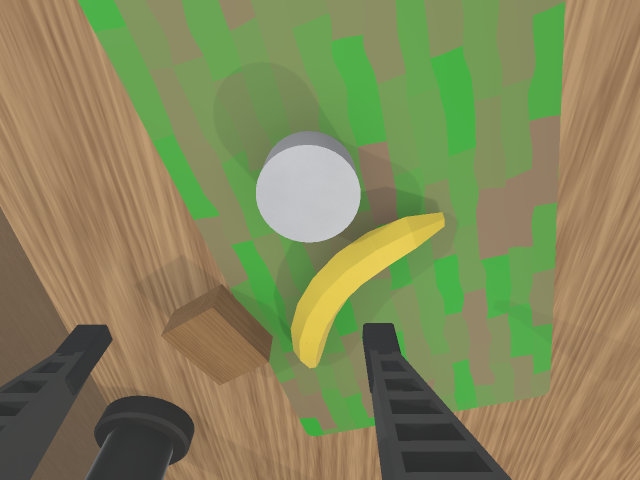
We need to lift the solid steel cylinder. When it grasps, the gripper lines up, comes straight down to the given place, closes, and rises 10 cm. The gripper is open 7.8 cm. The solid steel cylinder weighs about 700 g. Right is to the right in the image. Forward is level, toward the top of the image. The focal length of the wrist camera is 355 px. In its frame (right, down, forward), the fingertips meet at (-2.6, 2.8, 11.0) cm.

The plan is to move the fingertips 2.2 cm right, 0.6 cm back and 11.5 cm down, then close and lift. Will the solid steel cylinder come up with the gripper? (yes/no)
yes
